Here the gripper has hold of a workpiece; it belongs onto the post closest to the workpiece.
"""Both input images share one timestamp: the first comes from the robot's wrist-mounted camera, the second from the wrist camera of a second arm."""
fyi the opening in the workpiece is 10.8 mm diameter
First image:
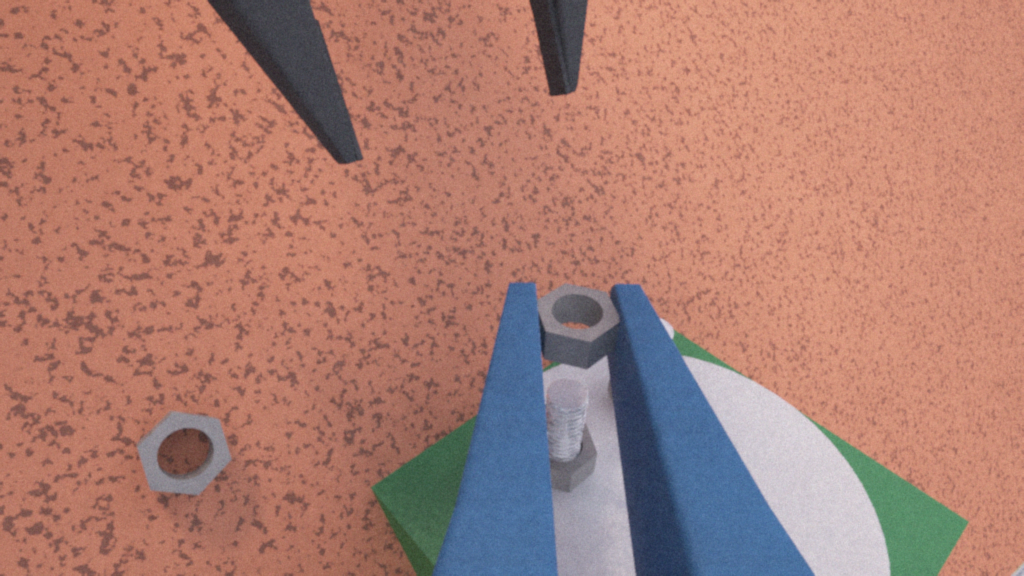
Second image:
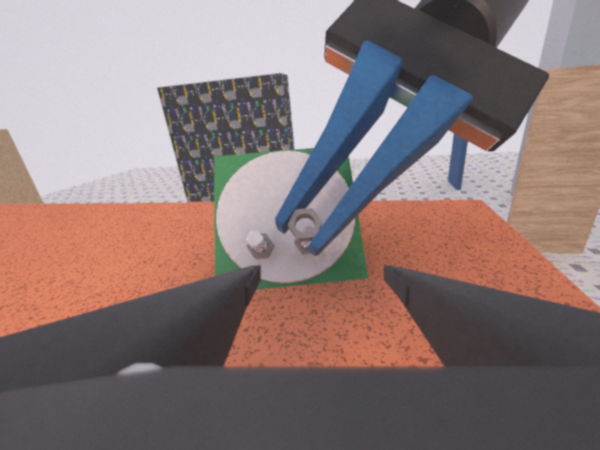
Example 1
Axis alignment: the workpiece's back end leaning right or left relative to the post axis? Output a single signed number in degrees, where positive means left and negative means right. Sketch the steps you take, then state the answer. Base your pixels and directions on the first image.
Leading end at [574, 339]
10 mm back along its center line: [577, 305]
If it were straight, that would be at [578, 305]
The difference has a component of 0.3 px left
At about 4.84 px/mm, that's 0.3 / 4.84 = 0.1 mm
Its back end leans asin(0.1 / 10) = 1° that way, so its leading end points right
=> 1
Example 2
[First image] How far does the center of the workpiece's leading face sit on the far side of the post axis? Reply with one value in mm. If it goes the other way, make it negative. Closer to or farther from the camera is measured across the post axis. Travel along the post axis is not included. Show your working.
The first image: leading end at [574, 339], post at [567, 393]
The second image: leading end at [305, 227], post at [307, 233]
Let g be the gap along the axis, d the offset away from the first image's camera, and s the offset to the right in the first image
s ≈ 0.0 mm
In the first image it looks 11.6 mm out along the axis: 0.65 g + 0.76 d = 11.6
In the second image it looks 3.1 mm out along the axis: 0.26 g - 0.66 d + 0.7 s = 3.1
Solving: g = 16.0 mm, d = 1.6 mm
=> 1.6
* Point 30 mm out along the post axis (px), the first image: [579, 296]
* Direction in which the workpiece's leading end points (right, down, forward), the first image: [-0.01, 0.76, 0.65]
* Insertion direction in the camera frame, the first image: [-0.02, 0.76, 0.65]
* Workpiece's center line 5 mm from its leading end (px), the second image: [305, 224]
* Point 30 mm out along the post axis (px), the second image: [307, 217]
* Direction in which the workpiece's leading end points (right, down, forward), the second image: [0.01, 0.28, 0.96]
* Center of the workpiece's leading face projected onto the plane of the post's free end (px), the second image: [305, 234]
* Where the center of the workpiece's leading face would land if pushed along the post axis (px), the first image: [568, 388]
